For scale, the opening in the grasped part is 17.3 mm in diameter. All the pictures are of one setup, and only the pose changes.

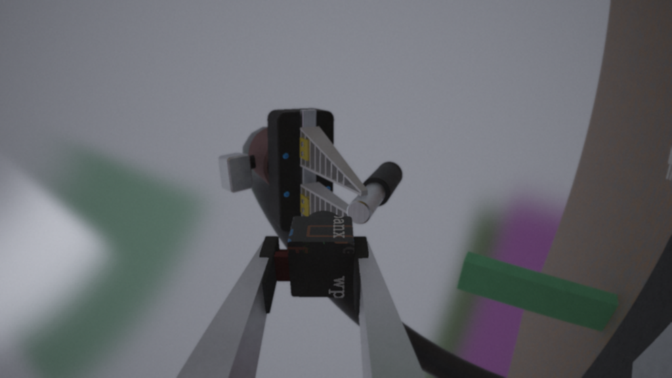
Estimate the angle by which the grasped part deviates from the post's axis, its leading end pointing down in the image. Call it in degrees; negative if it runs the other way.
-5
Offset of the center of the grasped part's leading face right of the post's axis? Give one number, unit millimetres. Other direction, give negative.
0
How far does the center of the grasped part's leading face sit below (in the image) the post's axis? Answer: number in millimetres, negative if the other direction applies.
-13
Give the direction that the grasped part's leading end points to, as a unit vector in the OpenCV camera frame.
[0.00, -0.38, 0.93]

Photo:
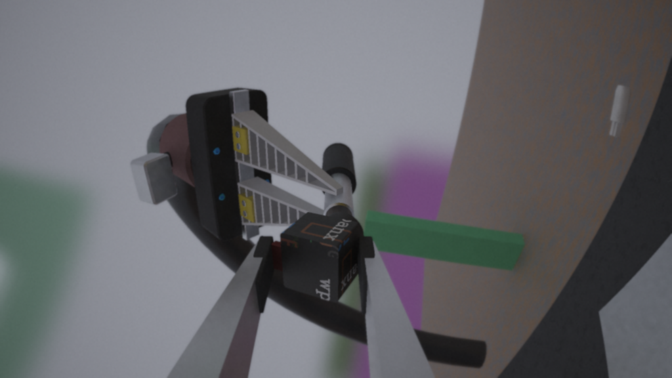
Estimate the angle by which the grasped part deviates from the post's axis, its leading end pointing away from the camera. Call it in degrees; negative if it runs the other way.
1
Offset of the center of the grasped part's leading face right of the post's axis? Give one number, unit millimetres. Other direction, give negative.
2
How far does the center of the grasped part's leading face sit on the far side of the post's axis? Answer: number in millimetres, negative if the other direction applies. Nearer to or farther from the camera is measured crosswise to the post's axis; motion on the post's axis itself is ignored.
0
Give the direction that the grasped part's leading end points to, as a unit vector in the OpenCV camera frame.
[0.42, -0.34, 0.84]

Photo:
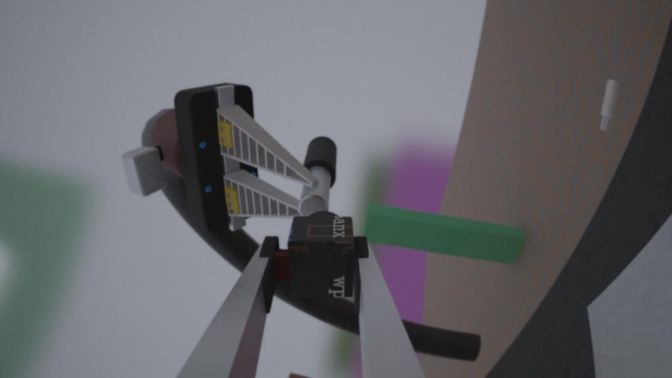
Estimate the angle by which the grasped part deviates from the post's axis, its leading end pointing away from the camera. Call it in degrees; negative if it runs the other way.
2
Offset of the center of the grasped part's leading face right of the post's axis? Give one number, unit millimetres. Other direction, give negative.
6
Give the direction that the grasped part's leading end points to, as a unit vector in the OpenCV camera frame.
[0.00, -0.37, 0.93]

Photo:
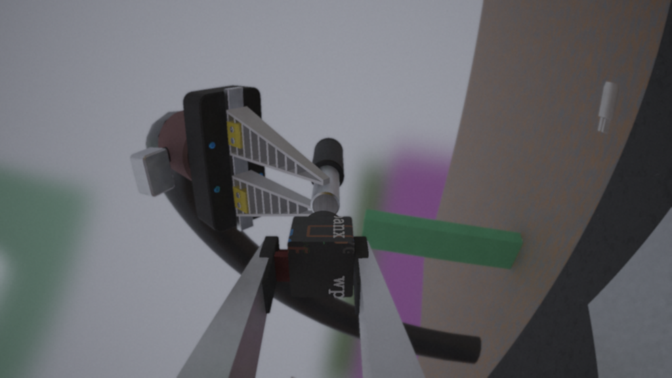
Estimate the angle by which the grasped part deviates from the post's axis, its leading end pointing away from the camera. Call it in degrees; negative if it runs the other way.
0
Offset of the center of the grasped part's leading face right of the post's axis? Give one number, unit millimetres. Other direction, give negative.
0
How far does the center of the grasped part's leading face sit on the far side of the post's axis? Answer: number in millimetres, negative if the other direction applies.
0
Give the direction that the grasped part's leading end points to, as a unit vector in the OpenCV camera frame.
[0.00, -0.38, 0.93]

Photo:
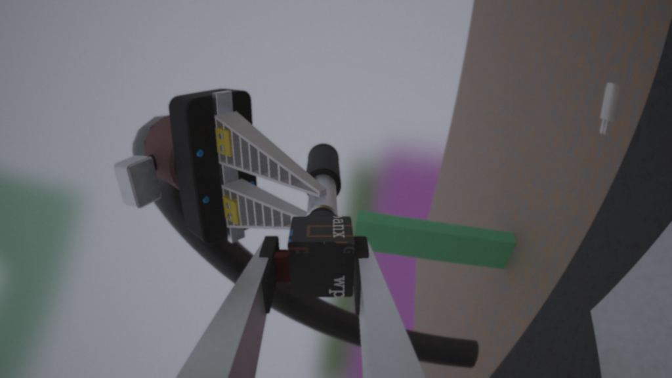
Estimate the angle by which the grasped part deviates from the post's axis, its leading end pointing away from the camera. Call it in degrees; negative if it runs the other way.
0
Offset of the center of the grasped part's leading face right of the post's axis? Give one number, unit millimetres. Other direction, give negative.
0
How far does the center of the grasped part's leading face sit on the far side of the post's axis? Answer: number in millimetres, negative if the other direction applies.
0
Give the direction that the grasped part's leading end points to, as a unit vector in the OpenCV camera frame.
[-0.03, -0.38, 0.92]

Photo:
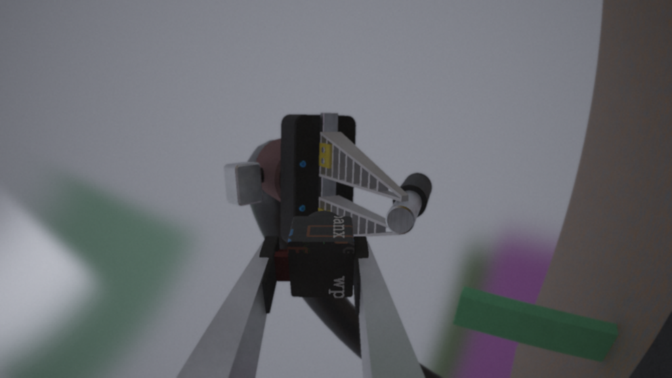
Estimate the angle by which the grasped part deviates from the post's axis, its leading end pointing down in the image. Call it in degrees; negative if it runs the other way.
-12
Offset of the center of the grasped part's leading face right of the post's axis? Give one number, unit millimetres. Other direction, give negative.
-32
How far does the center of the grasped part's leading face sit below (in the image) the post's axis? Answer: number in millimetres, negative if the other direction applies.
-1
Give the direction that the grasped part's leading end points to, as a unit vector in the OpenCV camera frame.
[0.00, -0.38, 0.93]

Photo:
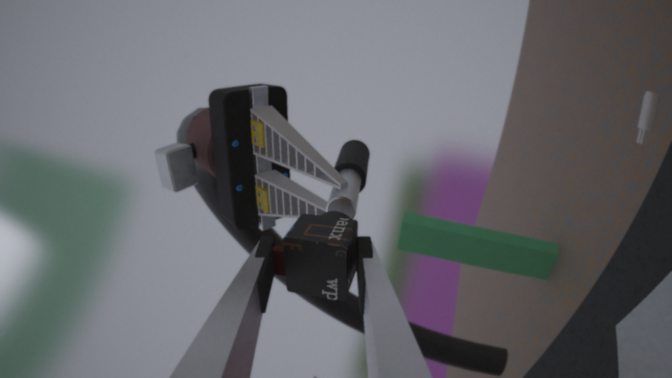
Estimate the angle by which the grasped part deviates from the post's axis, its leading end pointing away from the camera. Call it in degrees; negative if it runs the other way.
-2
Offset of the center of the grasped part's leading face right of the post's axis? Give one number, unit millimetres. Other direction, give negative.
0
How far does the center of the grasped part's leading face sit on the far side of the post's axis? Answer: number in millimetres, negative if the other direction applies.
0
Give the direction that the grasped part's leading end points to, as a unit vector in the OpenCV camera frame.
[0.25, -0.37, 0.90]

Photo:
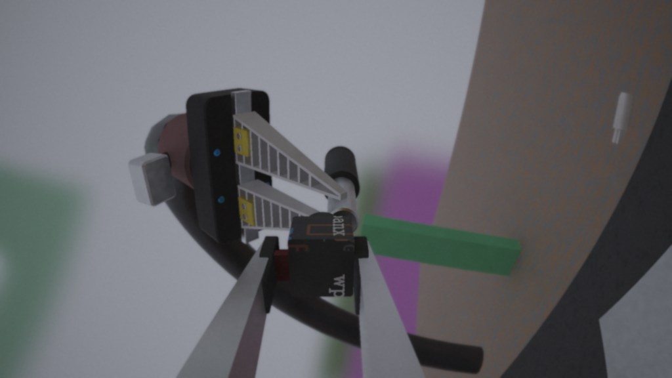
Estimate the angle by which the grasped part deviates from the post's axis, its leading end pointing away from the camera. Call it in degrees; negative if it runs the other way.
2
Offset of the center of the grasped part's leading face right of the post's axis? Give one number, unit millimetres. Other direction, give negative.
-10
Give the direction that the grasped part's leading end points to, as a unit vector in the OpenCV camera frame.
[-0.02, -0.34, 0.94]
